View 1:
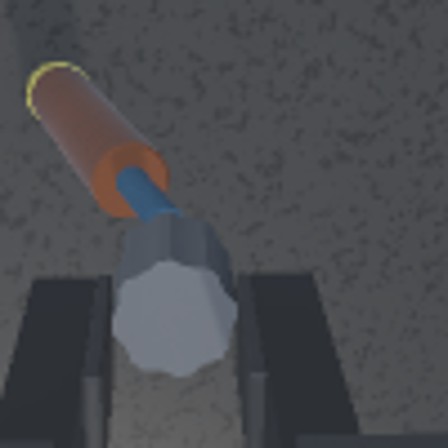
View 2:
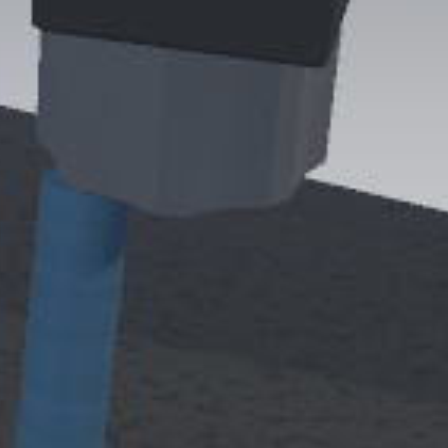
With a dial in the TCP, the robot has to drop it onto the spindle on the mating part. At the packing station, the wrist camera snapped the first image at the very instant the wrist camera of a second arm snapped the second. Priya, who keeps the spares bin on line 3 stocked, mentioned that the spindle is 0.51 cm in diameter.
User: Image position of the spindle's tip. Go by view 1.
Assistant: (167, 225)

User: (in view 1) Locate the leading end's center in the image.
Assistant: (173, 264)

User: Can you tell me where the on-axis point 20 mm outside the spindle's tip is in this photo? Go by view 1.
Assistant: (208, 273)

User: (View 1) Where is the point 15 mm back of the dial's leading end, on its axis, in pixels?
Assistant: (174, 305)

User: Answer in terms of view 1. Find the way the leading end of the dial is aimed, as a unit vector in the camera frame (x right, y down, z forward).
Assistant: [-0.04, -0.30, 0.95]

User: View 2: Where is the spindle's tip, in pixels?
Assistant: (87, 179)

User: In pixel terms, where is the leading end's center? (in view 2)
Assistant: (179, 147)

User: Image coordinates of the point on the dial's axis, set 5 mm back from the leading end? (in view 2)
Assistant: (185, 66)

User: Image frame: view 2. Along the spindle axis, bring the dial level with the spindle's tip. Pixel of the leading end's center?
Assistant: (173, 193)

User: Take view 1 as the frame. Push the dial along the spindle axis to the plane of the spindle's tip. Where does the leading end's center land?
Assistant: (168, 258)

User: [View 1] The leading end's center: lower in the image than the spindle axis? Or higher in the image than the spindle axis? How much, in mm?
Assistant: Lower, 5 mm

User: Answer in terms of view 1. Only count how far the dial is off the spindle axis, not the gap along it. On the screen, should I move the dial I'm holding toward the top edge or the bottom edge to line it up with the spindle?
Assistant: top

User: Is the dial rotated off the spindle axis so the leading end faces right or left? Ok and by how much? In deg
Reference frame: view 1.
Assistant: Right, 14°
